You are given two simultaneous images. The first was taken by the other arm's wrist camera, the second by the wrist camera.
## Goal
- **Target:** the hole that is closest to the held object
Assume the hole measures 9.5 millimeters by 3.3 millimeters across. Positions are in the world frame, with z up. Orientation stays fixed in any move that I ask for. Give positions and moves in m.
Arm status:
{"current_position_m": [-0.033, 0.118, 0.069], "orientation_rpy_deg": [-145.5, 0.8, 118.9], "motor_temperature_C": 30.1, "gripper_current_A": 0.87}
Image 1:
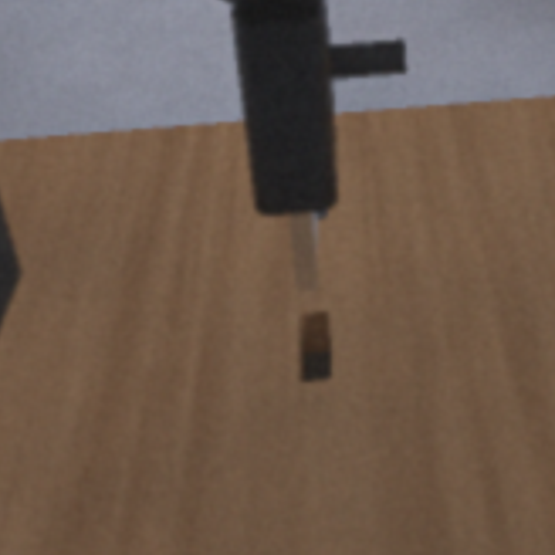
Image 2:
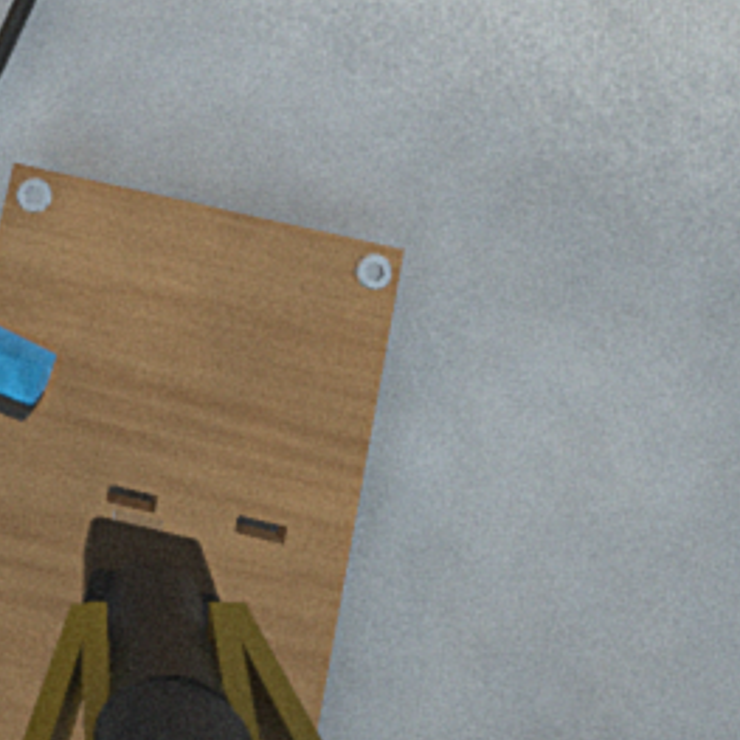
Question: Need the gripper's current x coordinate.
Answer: -0.033 m
